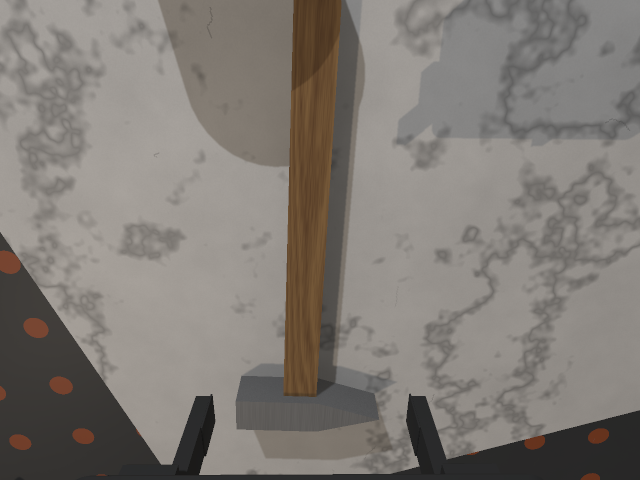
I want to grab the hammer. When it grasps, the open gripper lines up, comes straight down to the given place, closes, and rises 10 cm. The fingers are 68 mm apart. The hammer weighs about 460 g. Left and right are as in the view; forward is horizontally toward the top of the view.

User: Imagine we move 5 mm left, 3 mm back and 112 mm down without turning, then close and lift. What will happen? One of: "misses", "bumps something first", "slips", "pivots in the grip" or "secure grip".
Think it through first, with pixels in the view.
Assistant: Open fingertips: (246, 270) and (360, 270)
Their height above the table: 24 mm
Way in: clear.
Between the pads: nothing. They close 5 mm short of it.
Answer: misses
